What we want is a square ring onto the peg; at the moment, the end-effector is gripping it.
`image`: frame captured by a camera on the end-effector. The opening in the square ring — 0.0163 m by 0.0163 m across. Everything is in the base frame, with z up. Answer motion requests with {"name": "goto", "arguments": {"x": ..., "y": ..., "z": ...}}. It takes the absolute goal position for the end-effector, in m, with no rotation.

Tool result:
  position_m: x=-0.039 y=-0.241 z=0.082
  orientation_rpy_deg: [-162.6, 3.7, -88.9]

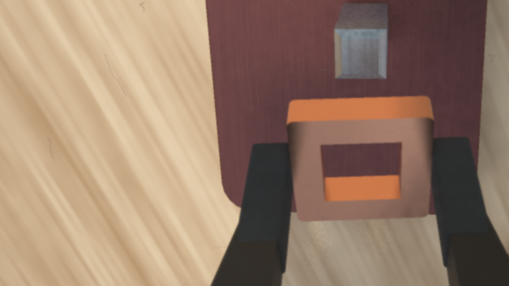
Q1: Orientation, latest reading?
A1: [-162.6, 3.7, -88.9]
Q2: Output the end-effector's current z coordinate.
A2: 0.082 m
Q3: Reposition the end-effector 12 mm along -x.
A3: {"name": "goto", "arguments": {"x": -0.051, "y": -0.241, "z": 0.082}}
